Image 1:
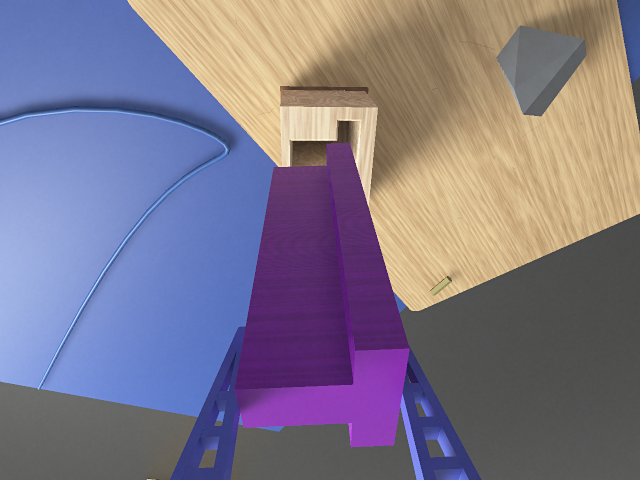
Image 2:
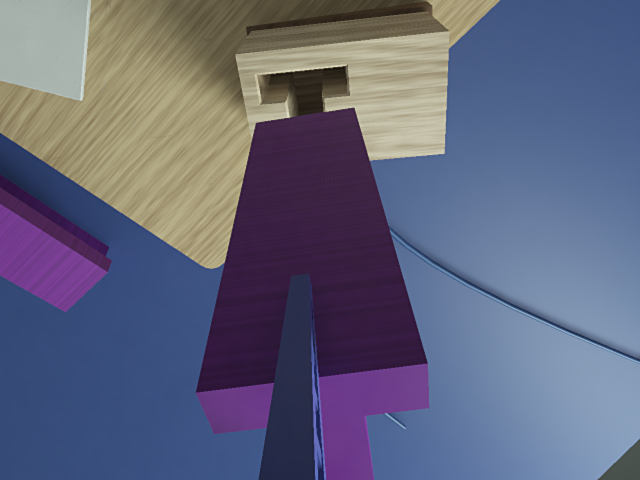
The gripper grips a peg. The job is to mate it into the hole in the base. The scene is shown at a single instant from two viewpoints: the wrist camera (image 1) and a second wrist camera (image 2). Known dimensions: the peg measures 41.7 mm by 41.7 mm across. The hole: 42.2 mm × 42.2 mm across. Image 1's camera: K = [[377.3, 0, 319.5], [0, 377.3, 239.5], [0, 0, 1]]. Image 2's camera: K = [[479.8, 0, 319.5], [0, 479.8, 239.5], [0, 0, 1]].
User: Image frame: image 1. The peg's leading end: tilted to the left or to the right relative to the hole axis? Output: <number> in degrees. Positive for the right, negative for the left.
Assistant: 0.6
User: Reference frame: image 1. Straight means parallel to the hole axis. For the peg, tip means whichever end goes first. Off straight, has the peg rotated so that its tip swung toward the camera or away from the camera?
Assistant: Toward the camera
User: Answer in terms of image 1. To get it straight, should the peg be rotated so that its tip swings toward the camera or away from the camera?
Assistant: Away from the camera
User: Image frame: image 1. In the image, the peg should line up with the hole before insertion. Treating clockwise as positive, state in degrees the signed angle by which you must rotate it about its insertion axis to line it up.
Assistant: +2.4°
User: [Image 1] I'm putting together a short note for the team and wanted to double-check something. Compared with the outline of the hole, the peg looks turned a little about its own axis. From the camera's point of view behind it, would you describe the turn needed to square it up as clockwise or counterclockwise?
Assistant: Clockwise
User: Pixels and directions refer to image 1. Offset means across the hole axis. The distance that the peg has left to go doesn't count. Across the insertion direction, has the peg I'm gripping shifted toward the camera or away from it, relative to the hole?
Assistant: It has shifted away from the camera.
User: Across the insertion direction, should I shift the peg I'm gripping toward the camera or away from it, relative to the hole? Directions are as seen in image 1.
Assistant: I should shift it toward the camera.
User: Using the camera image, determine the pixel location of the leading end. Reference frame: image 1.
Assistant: (312, 179)
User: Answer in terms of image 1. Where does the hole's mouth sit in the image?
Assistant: (324, 154)
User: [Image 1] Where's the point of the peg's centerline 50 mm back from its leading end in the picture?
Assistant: (313, 226)
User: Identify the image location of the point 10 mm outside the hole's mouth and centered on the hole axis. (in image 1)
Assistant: (325, 159)
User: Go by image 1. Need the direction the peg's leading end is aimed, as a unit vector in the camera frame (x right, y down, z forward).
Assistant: [-0.03, -0.55, 0.83]
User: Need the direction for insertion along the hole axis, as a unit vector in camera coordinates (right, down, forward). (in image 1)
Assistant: [-0.04, -0.52, 0.86]
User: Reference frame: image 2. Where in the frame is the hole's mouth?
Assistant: (306, 114)
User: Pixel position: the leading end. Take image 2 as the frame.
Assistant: (312, 160)
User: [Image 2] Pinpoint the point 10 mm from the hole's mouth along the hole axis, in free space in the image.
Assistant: (305, 121)
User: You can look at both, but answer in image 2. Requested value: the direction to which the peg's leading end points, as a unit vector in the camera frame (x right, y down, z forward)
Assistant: [-0.03, -0.55, 0.83]
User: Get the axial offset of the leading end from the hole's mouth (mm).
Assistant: 35.7 mm
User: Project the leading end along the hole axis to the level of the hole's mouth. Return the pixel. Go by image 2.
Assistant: (314, 131)
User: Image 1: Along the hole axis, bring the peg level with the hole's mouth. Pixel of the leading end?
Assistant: (310, 158)
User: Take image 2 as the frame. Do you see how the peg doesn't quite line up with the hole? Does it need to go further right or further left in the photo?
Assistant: It needs to go further left.
